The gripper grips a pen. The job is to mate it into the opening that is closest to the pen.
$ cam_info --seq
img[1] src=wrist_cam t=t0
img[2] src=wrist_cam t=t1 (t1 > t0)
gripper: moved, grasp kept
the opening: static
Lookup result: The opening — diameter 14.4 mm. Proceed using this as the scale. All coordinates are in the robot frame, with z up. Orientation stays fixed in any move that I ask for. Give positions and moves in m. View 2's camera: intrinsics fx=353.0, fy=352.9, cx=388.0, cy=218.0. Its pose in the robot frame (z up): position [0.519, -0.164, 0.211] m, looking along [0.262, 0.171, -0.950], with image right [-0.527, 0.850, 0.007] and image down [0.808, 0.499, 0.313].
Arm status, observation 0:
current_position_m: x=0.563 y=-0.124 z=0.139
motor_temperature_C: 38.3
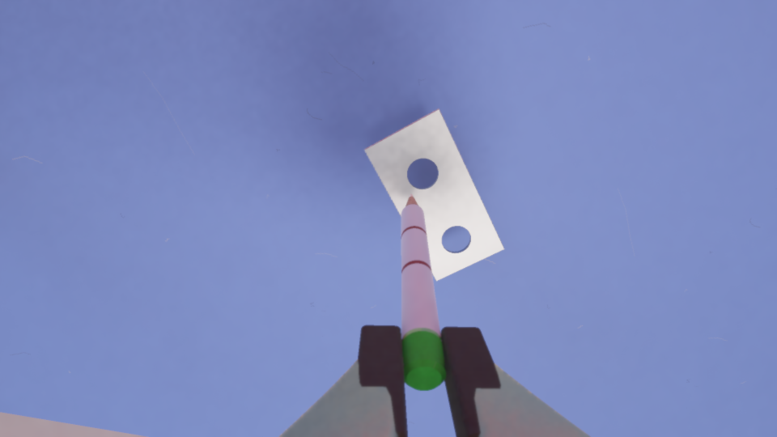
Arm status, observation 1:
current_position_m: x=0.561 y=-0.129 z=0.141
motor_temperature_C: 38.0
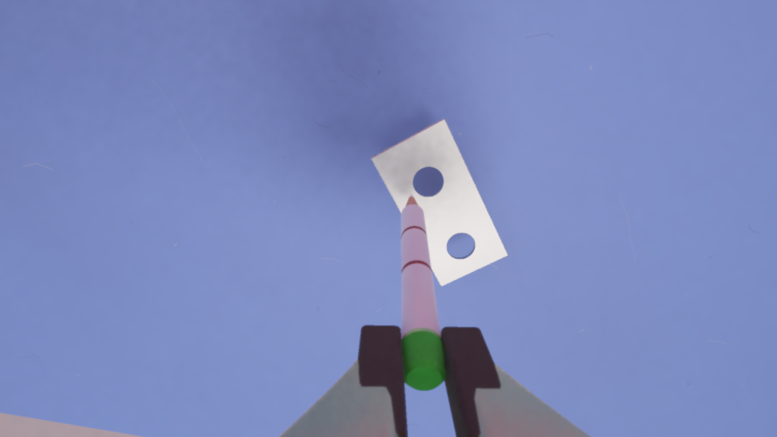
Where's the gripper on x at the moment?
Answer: 0.561 m
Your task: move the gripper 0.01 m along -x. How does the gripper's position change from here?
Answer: x=-0.010 y=0.000 z=0.000
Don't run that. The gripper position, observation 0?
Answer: x=0.563 y=-0.124 z=0.139
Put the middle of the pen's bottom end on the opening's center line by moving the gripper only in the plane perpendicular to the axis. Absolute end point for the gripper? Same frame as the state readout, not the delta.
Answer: x=0.553 y=-0.125 z=0.141
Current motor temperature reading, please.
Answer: 38.0 C
